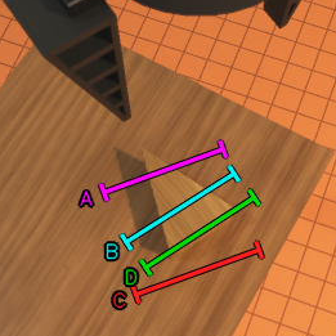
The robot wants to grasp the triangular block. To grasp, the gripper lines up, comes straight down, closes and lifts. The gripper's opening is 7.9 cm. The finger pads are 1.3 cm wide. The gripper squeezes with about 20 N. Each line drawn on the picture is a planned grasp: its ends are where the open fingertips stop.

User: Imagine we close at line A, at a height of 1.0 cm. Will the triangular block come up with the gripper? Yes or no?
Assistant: Yes
